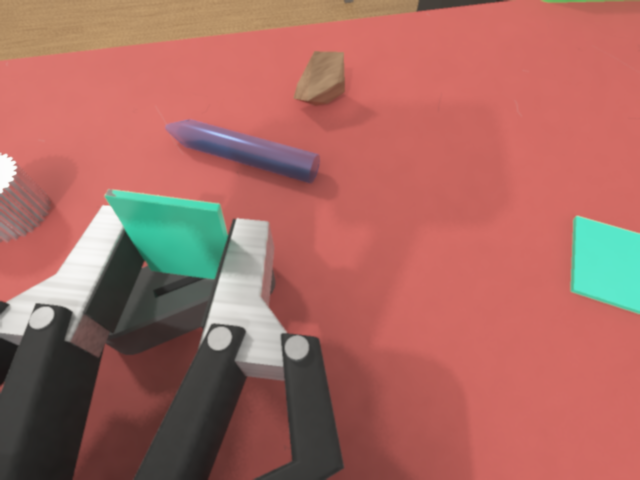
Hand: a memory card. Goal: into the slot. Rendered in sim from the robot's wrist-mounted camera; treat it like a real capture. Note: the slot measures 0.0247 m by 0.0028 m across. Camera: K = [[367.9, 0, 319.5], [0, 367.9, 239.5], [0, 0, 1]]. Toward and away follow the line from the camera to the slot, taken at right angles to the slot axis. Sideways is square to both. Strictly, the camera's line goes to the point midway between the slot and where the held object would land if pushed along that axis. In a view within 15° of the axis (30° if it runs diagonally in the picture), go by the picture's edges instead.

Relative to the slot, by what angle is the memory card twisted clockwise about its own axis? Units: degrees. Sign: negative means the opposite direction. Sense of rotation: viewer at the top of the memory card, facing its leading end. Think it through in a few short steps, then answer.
Across its leading end, its midline runs from (152, 267) to (236, 279)
Matched to the slot, that would run from (150, 288) to (235, 259)
So it's rolled about 32° clockwise
=> +32
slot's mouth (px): (197, 277)
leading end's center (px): (194, 273)
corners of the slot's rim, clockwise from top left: (152, 290), (236, 257), (239, 264), (155, 298)
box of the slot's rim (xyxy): [152, 257, 239, 298]
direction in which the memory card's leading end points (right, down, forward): [-0.07, 0.56, 0.83]
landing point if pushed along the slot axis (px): (197, 277)
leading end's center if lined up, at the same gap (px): (194, 273)
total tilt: 4°
